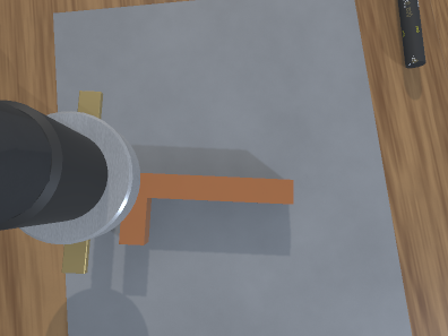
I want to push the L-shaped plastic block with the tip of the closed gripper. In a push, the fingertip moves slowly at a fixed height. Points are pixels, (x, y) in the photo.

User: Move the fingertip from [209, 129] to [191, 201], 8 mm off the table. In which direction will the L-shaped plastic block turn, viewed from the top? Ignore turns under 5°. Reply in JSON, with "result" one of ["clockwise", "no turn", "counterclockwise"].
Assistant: {"result": "no turn"}
